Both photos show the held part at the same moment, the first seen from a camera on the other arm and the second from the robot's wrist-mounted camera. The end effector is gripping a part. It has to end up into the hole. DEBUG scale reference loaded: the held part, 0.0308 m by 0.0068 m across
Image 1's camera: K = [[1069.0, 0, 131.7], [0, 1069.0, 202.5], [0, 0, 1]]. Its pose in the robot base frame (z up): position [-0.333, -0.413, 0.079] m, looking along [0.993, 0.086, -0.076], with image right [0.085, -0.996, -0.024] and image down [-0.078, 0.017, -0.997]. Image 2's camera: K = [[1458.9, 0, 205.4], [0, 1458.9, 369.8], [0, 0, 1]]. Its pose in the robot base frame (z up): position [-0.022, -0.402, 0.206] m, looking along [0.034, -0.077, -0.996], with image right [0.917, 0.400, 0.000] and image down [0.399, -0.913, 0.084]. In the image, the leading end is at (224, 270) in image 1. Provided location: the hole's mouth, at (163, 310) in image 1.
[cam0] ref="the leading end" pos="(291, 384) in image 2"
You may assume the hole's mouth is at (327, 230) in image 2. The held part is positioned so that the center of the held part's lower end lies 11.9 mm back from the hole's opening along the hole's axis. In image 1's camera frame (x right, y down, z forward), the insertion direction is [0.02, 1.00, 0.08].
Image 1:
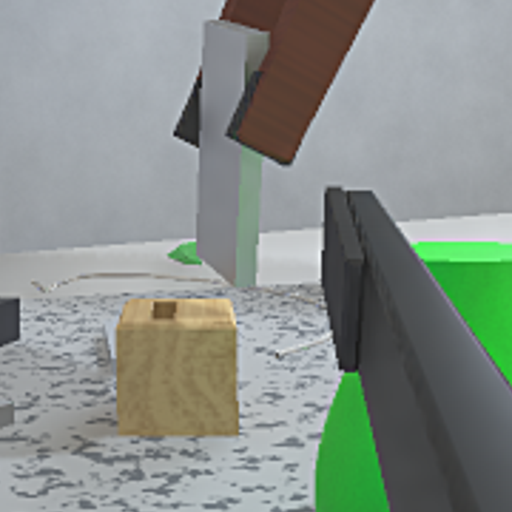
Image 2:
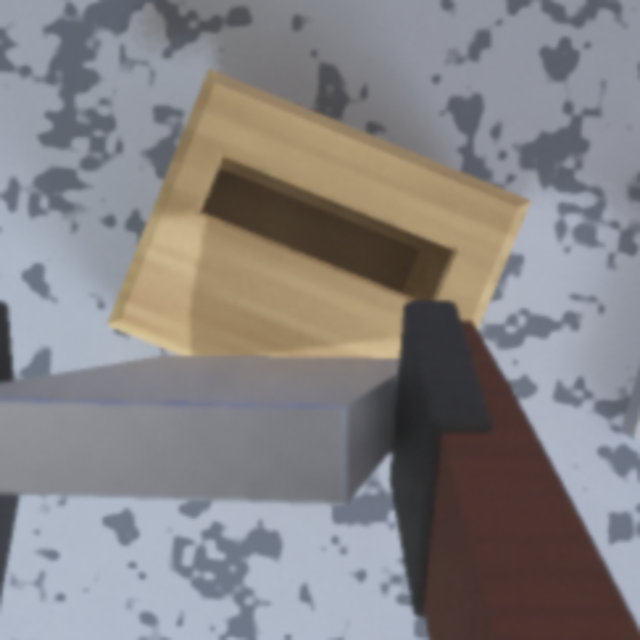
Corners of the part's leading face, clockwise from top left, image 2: (165, 354), (421, 358), (420, 415), (165, 410)
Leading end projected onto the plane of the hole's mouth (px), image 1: (225, 308)

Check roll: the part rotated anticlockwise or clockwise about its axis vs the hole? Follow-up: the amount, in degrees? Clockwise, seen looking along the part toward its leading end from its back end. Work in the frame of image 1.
Anticlockwise, 22.0°

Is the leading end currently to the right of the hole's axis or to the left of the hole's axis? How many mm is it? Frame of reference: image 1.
Right, 19.0 mm

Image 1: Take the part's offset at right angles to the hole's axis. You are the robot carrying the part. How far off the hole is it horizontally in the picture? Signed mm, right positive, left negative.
+19.0 mm

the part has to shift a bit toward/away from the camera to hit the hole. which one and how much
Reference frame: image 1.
toward, 2.0 mm

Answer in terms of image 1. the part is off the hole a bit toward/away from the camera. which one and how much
away, 2.0 mm
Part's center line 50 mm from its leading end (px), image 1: (231, 110)
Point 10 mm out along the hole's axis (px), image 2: (334, 229)
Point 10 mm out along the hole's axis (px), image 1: (162, 278)
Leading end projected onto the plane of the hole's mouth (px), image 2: (285, 376)
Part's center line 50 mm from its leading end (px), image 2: (200, 420)

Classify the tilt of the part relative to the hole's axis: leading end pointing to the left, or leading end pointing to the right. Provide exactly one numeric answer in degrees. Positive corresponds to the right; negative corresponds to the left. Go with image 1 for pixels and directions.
-2.9

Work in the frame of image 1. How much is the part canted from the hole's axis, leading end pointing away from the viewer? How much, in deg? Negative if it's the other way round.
12.0

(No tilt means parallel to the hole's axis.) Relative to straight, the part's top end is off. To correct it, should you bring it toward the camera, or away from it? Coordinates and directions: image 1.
away
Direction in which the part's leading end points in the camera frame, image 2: [0.21, -0.05, 0.98]

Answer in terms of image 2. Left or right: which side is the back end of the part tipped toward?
Left

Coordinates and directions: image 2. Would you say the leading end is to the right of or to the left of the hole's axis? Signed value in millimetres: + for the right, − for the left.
-5.2

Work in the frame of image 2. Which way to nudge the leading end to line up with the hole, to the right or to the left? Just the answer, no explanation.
Right
